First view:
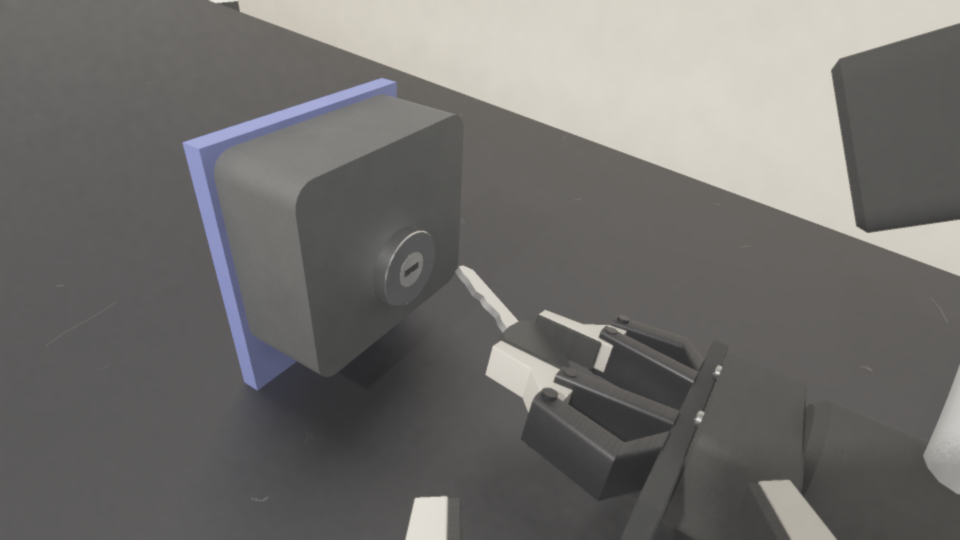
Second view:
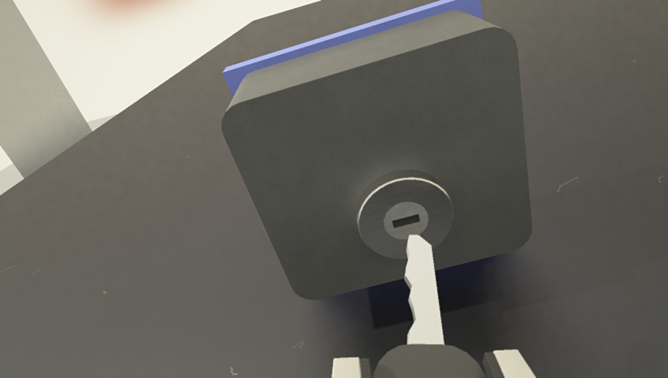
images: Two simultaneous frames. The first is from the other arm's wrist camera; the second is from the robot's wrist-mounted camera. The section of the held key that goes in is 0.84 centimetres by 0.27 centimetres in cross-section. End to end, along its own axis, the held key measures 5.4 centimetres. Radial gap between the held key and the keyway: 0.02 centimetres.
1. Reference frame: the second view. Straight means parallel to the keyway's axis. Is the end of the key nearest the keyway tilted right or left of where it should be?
right
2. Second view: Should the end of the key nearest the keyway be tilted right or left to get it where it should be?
left
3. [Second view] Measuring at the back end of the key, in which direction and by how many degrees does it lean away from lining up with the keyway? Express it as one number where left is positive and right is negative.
+11°
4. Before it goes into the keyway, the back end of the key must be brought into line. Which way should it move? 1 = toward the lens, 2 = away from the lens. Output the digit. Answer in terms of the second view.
1
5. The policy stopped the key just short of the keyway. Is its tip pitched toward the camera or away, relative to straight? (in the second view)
Its tip is pitched toward the camera.
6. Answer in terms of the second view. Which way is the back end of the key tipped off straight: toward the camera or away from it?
The back end is tipped away from the camera.
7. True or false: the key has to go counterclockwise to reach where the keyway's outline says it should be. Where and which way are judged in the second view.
True.
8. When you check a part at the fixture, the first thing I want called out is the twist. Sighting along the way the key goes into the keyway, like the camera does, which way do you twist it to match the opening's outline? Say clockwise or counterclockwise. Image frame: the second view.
counterclockwise
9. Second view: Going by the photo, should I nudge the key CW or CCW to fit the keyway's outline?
Nudge it 15° CCW.
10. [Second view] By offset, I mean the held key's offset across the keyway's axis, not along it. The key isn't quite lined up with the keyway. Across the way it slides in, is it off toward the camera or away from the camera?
toward
